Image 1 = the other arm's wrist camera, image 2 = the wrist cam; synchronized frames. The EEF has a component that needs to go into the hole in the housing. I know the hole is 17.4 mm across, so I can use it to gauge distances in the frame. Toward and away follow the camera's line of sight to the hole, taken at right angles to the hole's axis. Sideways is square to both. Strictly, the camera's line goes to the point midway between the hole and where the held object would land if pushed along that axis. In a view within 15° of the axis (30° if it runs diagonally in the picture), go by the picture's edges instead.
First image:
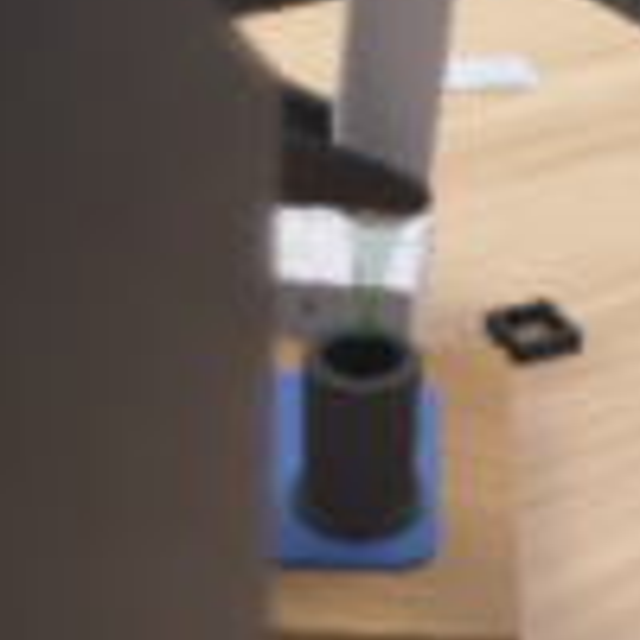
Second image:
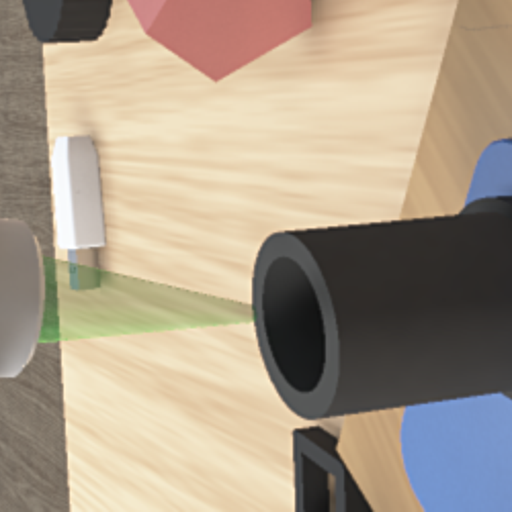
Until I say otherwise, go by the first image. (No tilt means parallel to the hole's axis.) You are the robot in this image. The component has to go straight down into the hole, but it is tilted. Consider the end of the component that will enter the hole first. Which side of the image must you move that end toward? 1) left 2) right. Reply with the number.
2
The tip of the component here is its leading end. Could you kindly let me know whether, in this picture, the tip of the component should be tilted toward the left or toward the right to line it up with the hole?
The tip should be tilted toward the right.
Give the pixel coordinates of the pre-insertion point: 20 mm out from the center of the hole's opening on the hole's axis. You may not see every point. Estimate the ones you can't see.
[365, 269]
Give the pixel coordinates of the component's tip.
[363, 334]
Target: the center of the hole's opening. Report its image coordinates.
[362, 355]
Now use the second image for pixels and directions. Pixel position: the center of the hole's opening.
[292, 323]
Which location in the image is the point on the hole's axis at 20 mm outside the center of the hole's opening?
[157, 339]
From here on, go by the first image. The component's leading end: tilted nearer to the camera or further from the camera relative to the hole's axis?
further
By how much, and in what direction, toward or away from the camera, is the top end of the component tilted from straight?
9.0° toward the camera
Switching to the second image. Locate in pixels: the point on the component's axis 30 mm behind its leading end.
[45, 299]
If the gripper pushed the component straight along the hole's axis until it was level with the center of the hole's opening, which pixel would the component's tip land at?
[296, 308]
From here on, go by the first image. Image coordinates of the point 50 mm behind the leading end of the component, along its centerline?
[385, 127]
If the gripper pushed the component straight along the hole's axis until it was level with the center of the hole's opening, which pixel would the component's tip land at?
[362, 362]
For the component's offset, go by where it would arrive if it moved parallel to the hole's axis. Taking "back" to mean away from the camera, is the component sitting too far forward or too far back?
too far forward
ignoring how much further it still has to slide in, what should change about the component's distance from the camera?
make it farther
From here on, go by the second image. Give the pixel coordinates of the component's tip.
[252, 313]
